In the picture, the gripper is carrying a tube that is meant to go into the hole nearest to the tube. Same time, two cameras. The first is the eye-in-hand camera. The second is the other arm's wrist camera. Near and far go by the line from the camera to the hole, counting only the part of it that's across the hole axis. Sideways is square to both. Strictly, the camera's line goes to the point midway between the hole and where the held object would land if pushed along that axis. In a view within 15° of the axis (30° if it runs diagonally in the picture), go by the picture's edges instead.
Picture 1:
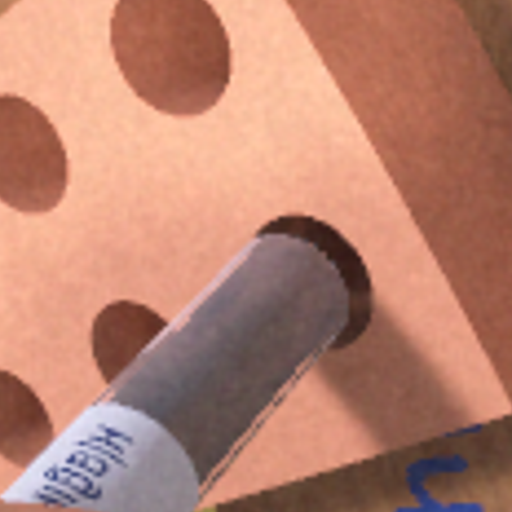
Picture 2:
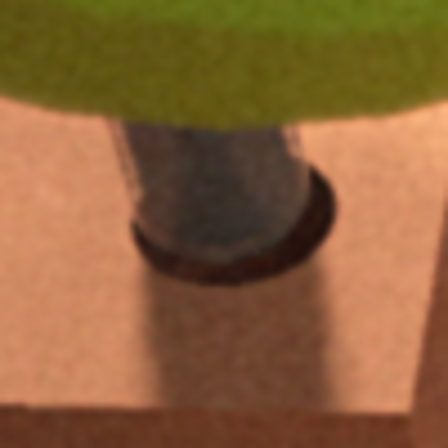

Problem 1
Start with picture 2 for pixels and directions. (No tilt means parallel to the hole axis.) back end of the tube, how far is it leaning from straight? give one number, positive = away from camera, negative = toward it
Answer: -8°

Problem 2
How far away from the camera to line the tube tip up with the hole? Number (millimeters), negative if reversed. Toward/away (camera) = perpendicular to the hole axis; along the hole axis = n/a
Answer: -0.8

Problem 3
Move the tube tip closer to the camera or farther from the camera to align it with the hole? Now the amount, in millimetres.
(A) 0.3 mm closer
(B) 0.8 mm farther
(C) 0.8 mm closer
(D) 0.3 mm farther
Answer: C

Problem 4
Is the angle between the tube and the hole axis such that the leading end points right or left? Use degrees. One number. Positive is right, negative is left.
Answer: 3

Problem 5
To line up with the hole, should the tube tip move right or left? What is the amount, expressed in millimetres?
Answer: 0.6 mm right

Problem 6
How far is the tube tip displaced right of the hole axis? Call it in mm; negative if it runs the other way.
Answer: -0.6

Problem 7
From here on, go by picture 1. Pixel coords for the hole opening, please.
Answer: x=309, y=283

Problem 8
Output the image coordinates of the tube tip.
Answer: x=296, y=284

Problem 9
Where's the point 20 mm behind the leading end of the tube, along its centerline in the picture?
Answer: x=200, y=392

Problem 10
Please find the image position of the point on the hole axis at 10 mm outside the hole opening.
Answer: x=257, y=321

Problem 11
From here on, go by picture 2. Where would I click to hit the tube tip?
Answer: x=223, y=200

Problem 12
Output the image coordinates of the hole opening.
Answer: x=234, y=215

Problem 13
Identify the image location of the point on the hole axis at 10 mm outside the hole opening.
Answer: x=214, y=109

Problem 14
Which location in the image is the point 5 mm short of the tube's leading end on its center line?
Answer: x=211, y=154

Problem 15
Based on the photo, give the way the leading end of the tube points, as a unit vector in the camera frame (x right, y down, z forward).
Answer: [0.10, 0.50, 0.86]

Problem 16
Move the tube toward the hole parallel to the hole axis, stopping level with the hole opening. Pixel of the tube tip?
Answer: x=225, y=210

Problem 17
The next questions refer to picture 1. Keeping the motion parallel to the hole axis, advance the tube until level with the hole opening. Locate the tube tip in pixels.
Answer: x=301, y=281
